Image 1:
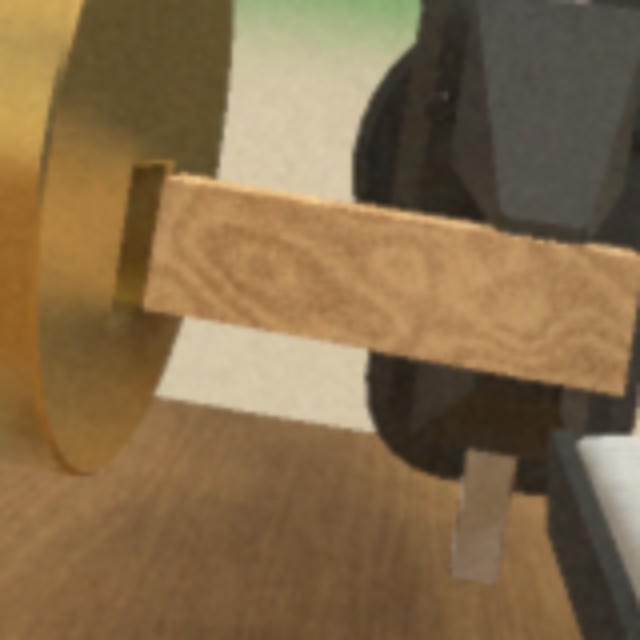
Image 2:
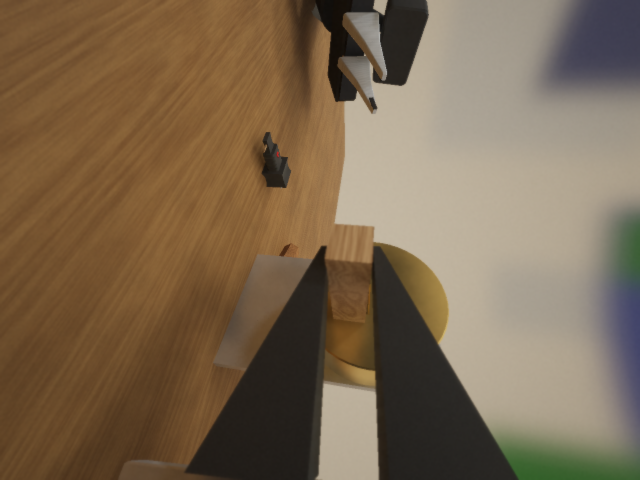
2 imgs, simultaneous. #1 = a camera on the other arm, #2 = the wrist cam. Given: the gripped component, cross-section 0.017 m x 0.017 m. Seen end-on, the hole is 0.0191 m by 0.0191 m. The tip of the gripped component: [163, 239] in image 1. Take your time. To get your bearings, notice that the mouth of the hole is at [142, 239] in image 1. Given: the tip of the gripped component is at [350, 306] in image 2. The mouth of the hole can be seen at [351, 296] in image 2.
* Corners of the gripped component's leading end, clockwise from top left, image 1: [164, 177], [183, 174], [163, 297], [142, 308]
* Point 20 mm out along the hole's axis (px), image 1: [293, 265]
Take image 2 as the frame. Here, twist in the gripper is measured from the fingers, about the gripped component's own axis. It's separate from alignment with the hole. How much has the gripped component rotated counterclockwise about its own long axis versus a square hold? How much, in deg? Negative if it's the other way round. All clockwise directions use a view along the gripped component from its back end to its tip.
-5.3
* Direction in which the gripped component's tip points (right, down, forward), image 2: [0.09, 0.60, 0.80]
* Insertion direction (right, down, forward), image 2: [0.06, 0.67, 0.74]
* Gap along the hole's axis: 1.1 mm
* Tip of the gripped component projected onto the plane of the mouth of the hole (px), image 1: [156, 238]
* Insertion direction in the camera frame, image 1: [-0.96, -0.14, 0.24]
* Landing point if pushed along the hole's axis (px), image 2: [350, 307]
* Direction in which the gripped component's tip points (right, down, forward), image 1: [-0.98, -0.16, 0.14]
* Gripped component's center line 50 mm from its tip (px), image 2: [350, 257]
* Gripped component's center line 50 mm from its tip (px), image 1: [542, 305]
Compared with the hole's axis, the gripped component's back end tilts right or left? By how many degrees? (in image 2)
Left, 1.0°
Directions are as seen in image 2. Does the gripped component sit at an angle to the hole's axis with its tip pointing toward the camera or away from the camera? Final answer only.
Away
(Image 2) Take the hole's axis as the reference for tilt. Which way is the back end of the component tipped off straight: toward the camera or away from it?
The back end is tipped toward the camera.
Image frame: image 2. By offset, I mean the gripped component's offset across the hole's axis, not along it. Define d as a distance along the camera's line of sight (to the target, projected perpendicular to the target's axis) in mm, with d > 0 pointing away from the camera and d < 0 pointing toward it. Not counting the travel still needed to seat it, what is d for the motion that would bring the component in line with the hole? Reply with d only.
6.8
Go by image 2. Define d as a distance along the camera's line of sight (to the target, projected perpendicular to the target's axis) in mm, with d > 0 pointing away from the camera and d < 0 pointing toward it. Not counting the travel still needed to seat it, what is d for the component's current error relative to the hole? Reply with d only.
-6.8
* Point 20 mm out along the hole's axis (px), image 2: [352, 276]
